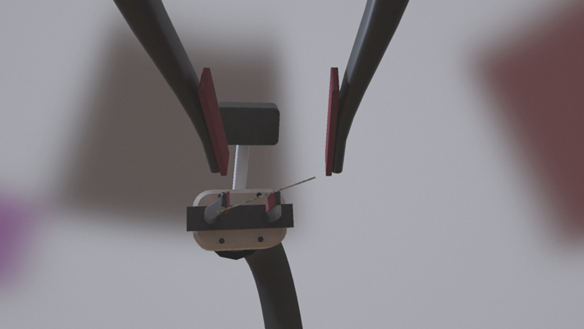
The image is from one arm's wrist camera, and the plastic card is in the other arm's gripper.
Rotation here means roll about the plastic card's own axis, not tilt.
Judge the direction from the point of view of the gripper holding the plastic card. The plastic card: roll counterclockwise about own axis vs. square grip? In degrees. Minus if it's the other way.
-18
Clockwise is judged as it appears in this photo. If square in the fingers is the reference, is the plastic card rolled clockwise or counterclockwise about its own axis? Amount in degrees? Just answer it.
Counterclockwise, 18 deg
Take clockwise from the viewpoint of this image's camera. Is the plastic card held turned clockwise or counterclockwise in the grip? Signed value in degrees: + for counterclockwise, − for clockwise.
18
